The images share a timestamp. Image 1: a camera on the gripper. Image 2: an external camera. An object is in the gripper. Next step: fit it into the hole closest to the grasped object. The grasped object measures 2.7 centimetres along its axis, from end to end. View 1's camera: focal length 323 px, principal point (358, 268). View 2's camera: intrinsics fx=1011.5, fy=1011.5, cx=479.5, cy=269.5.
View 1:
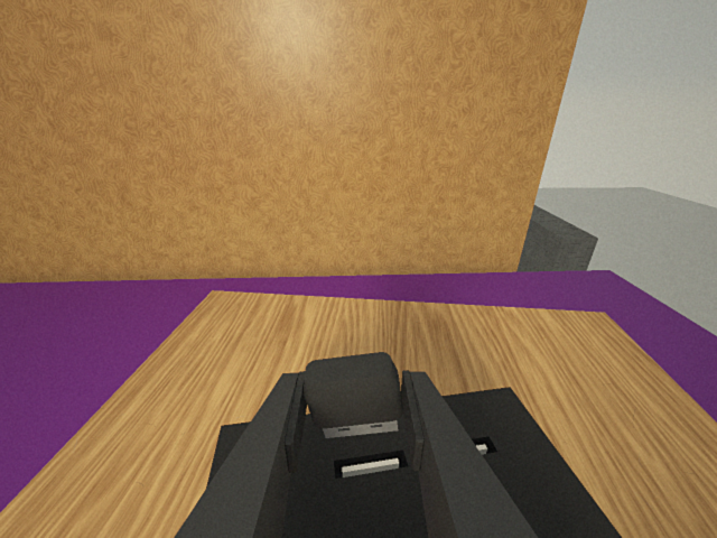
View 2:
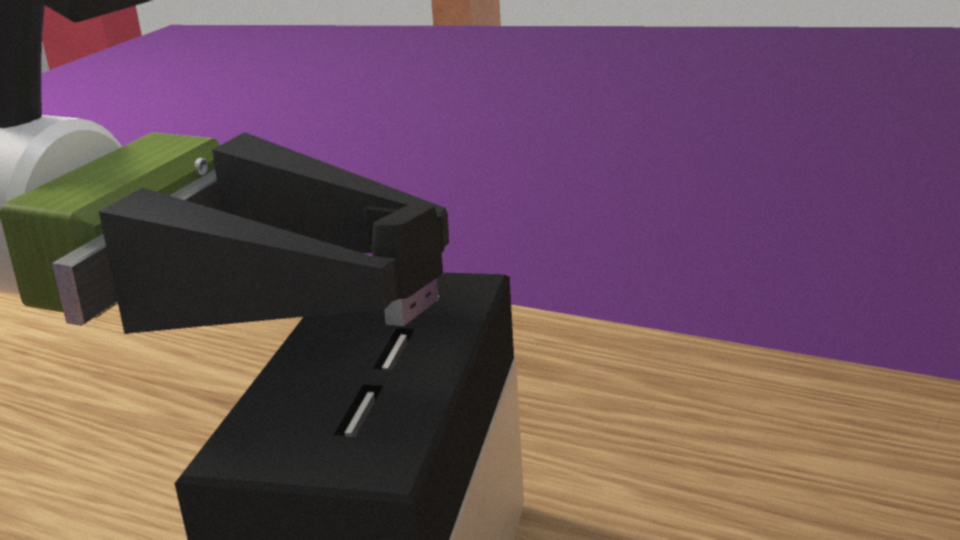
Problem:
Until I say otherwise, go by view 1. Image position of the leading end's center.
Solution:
(361, 427)

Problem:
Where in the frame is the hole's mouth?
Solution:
(370, 463)

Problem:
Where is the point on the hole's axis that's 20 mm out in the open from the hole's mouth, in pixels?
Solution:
(372, 421)

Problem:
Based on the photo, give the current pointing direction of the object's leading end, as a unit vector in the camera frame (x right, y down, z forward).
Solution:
[0.14, 0.85, 0.50]

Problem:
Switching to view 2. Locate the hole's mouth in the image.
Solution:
(394, 348)

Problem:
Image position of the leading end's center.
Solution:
(413, 312)

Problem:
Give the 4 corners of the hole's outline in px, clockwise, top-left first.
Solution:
(396, 327), (415, 328), (392, 370), (371, 369)

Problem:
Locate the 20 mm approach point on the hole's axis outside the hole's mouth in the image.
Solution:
(386, 282)

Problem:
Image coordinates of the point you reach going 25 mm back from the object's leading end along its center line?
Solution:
(405, 222)

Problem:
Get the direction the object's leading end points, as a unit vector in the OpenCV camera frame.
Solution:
[0.06, 0.96, 0.27]

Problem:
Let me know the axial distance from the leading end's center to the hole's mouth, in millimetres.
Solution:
10 mm

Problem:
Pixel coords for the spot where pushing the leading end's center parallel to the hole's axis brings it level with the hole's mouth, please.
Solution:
(416, 345)

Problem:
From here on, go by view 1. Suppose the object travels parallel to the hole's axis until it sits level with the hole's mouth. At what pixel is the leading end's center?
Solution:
(361, 447)

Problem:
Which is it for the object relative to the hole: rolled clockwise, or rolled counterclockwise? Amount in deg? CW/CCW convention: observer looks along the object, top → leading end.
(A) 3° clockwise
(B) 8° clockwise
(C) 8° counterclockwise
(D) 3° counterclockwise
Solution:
B

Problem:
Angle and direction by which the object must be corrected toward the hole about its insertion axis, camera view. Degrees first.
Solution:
8° counterclockwise

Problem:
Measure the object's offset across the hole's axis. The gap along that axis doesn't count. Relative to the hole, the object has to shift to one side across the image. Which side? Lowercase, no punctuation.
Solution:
right

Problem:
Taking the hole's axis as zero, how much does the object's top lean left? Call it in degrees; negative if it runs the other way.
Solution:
9

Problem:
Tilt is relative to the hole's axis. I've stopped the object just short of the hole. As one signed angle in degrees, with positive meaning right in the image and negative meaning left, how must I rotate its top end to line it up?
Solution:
9°

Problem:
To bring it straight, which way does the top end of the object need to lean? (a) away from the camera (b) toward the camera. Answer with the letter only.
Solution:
a

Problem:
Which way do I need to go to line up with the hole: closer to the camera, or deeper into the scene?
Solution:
Closer to the camera.

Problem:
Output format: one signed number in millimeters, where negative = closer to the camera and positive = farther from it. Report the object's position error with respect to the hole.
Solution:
5
